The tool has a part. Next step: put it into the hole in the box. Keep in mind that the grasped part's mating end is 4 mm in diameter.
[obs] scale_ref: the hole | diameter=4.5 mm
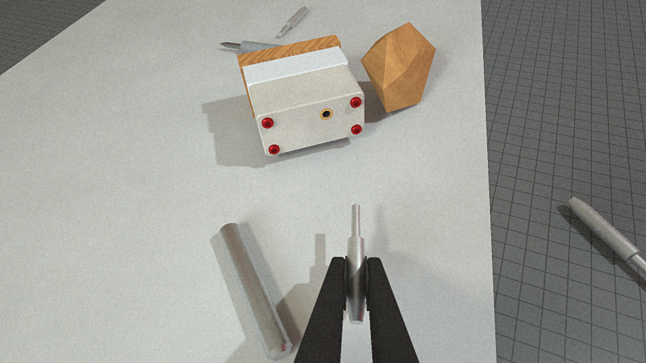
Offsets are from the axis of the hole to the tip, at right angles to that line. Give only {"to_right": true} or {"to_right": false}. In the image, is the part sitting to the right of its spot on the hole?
{"to_right": false}

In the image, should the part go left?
No

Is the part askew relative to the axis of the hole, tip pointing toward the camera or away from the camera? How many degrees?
0 degrees

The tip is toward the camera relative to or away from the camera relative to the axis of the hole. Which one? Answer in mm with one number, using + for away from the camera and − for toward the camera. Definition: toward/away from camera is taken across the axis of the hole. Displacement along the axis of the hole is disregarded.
6

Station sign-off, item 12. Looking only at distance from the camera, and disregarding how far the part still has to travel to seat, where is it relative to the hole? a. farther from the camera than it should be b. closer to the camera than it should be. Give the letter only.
a

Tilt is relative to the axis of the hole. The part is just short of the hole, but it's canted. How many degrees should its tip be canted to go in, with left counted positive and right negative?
+19°
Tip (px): (355, 205)
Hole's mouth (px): (326, 114)
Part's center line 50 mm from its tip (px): (356, 315)
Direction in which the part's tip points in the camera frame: [0.05, -0.79, 0.61]
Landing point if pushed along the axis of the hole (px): (321, 125)
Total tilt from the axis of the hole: 19 degrees
